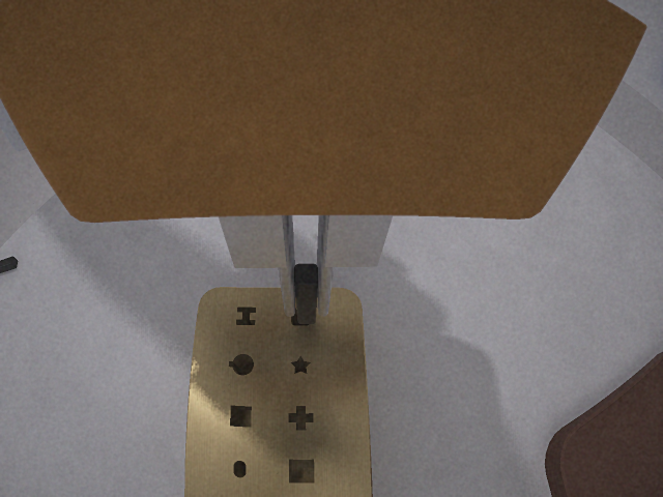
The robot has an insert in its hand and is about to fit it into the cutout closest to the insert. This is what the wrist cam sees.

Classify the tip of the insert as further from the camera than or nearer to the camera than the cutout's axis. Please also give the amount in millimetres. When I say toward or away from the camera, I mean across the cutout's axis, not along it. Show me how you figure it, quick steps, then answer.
Leading end at (306, 315), cutout at (300, 316)
Gap along the axis ≈ 1.3 mm
Pushed straight in, it lands at (306, 316)
Its miss has a component of 0.6 px nearer to the camera
Scale that way ≈ 2.11 px/mm
Offset = 0.6 / 2.11 = 0.3 mm
=> nearer, 0.3 mm
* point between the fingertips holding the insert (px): (306, 290)
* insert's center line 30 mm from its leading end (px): (306, 286)
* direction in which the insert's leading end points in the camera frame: [-0.05, 0.50, 0.86]
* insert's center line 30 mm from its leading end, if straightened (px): (306, 286)
